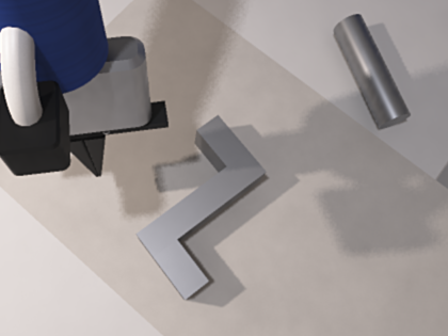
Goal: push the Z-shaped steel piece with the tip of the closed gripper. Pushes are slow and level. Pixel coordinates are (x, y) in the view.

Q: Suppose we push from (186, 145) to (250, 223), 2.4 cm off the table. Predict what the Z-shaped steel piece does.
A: It slides, and turns clockwise by about 35° (seen from above).
